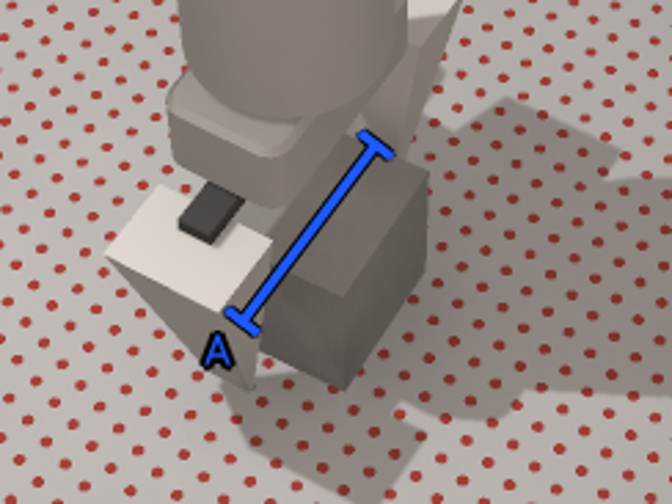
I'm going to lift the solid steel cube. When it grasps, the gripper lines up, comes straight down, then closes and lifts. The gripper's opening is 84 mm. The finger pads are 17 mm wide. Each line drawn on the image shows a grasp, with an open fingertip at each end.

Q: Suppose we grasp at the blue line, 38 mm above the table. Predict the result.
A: It's held firmly, and lifts cleanly.
